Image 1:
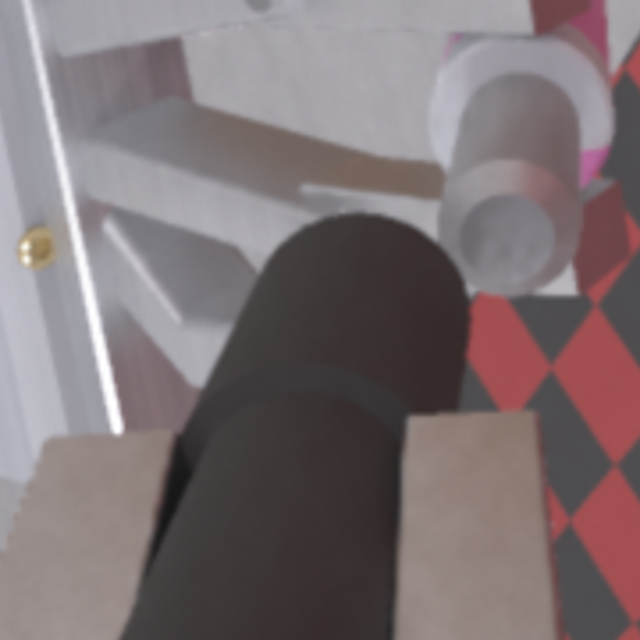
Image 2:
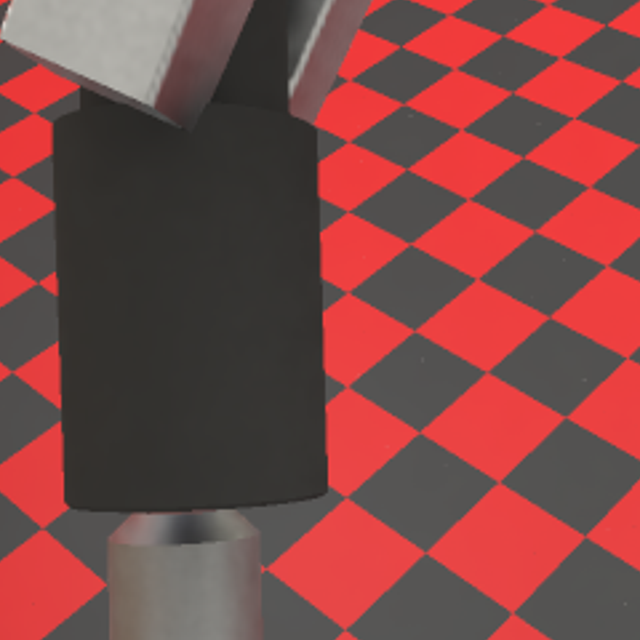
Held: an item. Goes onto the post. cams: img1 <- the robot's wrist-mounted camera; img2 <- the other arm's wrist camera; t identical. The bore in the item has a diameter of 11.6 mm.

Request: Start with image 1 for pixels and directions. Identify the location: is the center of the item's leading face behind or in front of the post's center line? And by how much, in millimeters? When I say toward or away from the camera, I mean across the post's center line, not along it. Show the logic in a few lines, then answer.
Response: Image 1: leading end at (361, 316), post at (507, 238)
Image 2: leading end at (200, 499), post at (184, 509)
Let g be the gap along the axis, d the offset away from image 1's camera, and s the offset to the right in image 1
s ≈ -9.6 mm
In image 1 it looks 6.9 mm out along the axis: 0.39 g + 0.92 d + 0.09 s = 6.9
In image 2 it looks 0.6 mm out along the axis: 1.0 g - 0.05 d + 0.08 s = 0.6
Solving: g = 1.8 mm, d = 7.7 mm
So: 7.7 mm behind
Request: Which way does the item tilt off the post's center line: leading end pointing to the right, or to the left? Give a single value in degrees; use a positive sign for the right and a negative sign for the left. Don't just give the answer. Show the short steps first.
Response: Leading end at (361, 316)
30 mm back along its center line: (287, 551)
If it were straight, that would be at (287, 554)
The difference has a component of 1.5 px to the left
At about 17.58 px/mm, that's 1.5 / 17.58 = 0.1 mm
Its rear end leans asin(0.1 / 30) = 0° that way
So: 0
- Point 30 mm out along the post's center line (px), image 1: (482, 448)
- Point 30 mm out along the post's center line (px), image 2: (173, 113)
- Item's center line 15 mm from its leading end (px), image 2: (192, 271)
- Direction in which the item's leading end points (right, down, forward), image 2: [0.03, 1.00, 0.01]
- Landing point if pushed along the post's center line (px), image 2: (200, 526)
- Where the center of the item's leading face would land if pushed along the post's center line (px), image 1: (364, 306)
